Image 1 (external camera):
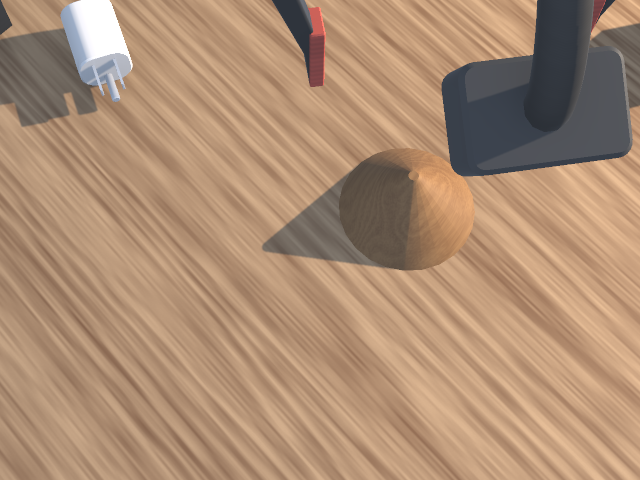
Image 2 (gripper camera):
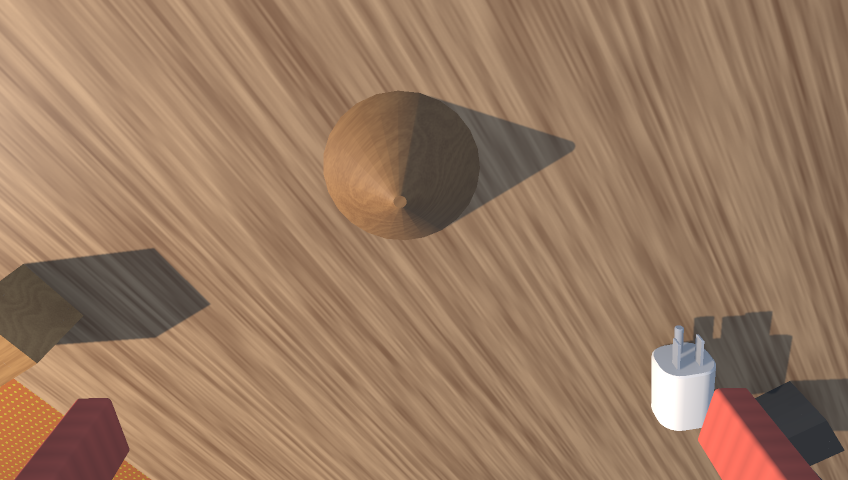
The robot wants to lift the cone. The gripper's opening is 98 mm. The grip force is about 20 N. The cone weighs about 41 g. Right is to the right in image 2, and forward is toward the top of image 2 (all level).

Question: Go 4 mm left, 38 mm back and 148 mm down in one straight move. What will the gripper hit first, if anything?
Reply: Nothing
